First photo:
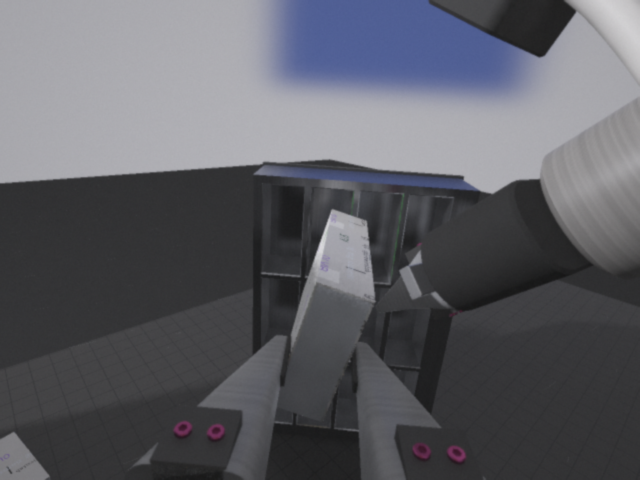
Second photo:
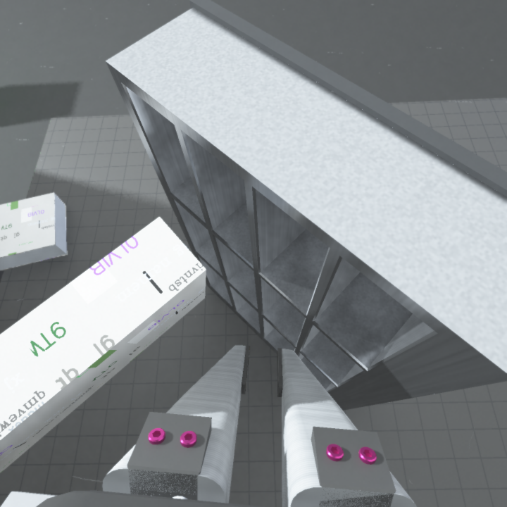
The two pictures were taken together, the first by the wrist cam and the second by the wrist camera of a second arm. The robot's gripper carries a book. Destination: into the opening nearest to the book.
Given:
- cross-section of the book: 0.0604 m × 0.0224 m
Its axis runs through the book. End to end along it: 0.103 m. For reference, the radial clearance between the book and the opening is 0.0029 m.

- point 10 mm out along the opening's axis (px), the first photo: (328, 240)
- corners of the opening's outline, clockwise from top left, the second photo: (182, 132), (242, 180), (252, 267), (211, 230)
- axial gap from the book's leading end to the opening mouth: 24.6 mm

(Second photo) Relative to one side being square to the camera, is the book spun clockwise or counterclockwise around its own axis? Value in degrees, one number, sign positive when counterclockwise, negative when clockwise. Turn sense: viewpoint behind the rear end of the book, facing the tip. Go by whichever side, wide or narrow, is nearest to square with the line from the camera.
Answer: 12
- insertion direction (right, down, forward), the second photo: [0.70, -0.65, 0.28]
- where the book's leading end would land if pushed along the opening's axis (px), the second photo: (232, 225)

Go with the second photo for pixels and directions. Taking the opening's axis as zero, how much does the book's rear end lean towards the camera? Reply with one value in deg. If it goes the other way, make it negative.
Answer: -1

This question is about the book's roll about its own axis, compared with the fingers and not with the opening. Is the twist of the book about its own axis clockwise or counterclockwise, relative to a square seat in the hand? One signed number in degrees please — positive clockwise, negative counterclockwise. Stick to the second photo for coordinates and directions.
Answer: 14
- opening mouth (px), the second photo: (223, 211)

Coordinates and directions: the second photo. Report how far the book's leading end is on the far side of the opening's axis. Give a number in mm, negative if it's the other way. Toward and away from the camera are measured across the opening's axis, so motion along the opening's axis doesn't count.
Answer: 3.4

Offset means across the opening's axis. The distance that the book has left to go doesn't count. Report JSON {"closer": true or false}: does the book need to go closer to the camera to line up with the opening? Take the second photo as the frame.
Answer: {"closer": true}
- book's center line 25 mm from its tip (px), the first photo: (331, 273)

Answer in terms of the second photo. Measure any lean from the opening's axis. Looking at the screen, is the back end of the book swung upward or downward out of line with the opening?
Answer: upward

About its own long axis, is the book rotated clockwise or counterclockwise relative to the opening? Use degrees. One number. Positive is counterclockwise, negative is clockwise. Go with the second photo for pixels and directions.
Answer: -14
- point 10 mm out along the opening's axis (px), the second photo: (204, 227)
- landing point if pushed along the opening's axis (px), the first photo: (333, 244)
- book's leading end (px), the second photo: (186, 265)
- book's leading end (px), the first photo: (333, 257)
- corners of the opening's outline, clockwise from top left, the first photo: (311, 187), (353, 190), (344, 279), (306, 276)
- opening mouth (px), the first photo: (328, 235)
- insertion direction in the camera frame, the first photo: [0.07, -0.34, 0.94]

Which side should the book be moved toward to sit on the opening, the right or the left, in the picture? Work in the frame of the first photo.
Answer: left

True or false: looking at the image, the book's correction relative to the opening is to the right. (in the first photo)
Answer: False
